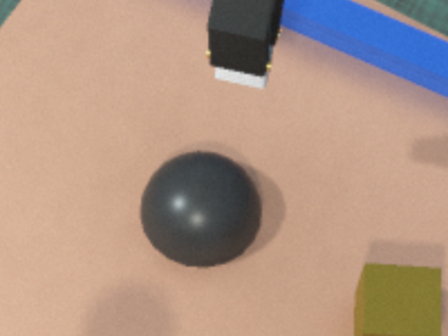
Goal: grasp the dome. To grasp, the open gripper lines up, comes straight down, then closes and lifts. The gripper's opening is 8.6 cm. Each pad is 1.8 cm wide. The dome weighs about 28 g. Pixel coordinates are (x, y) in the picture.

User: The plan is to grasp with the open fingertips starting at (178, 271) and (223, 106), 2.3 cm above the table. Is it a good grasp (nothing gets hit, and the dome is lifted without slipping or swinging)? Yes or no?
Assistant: No
